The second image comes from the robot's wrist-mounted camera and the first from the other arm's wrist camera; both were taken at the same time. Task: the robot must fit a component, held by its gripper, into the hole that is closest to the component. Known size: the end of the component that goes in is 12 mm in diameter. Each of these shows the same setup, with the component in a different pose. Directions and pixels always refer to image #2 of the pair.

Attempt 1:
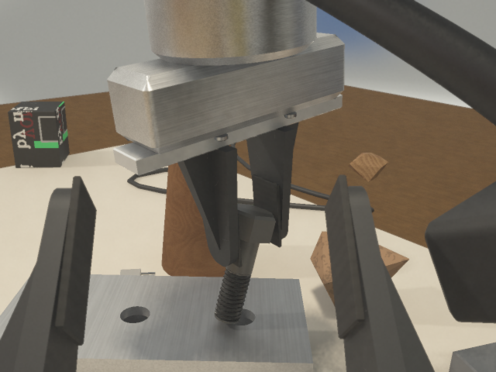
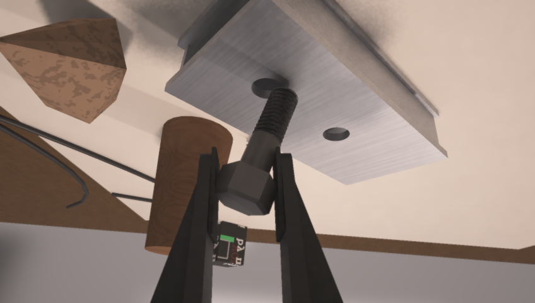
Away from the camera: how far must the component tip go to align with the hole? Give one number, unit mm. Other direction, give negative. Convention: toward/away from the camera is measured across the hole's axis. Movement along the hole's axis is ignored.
-0.5
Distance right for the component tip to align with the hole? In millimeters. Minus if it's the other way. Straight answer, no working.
-7.6
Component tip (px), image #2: (285, 95)
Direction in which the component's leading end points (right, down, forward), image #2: [0.34, -0.83, 0.45]
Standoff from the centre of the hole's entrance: 2.4 mm

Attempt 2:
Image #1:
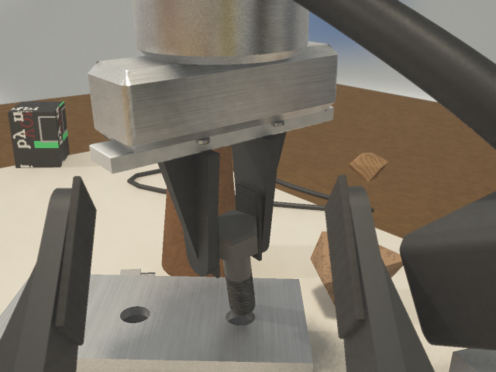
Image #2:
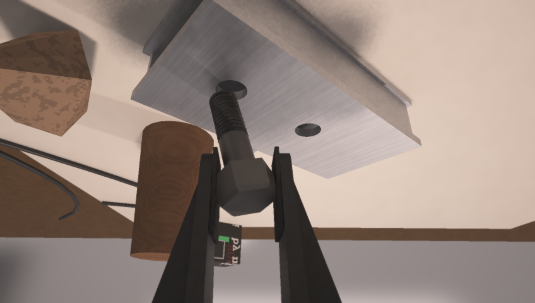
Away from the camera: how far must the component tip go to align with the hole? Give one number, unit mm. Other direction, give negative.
-3.6
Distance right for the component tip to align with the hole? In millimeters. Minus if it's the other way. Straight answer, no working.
3.2
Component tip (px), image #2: (222, 100)
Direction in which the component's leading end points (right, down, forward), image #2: [-0.26, -0.78, 0.57]
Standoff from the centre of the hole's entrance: 2.7 mm

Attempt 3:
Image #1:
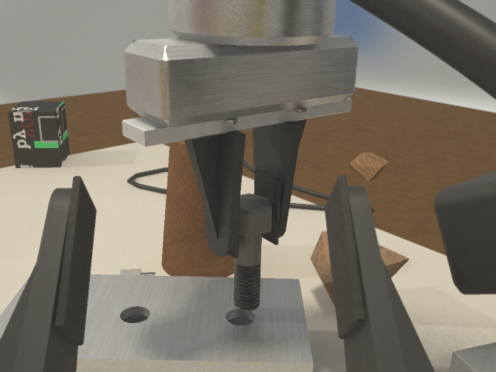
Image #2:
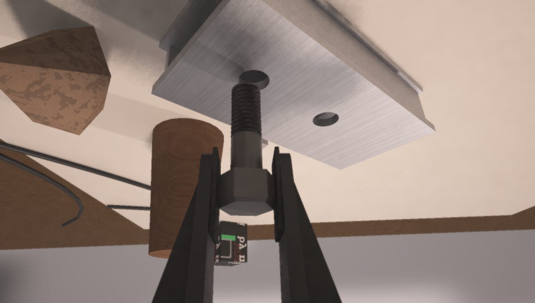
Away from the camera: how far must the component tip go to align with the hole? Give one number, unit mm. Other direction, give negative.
0.1
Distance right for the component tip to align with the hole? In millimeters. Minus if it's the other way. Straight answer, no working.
3.3
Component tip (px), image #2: (246, 90)
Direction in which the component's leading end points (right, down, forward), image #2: [-0.03, -0.90, 0.44]
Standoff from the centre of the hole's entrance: 5.2 mm
